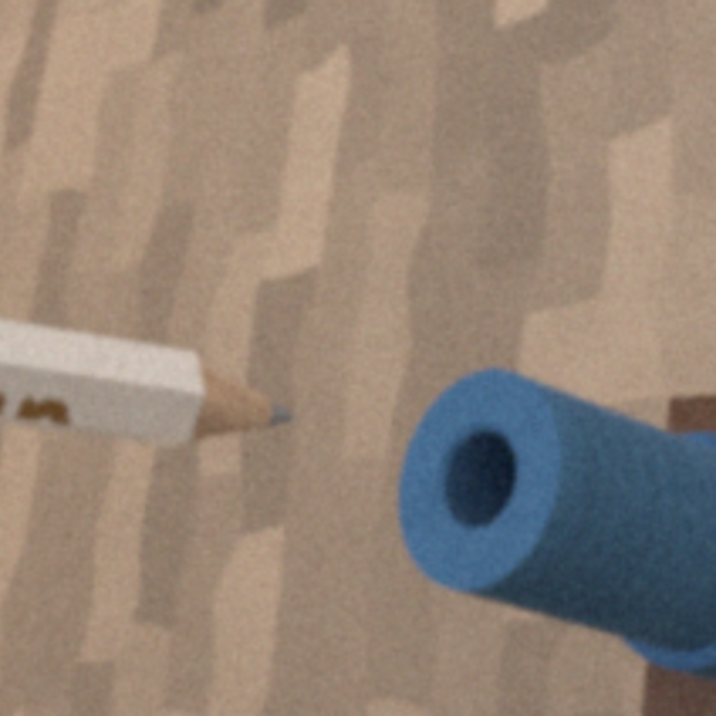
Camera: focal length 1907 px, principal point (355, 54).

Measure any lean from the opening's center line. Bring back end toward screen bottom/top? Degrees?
Toward screen top, 8°
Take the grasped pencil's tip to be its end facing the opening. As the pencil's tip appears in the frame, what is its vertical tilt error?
Tip tilted up
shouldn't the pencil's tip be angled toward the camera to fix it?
no
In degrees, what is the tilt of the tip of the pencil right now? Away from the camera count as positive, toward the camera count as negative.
-6°
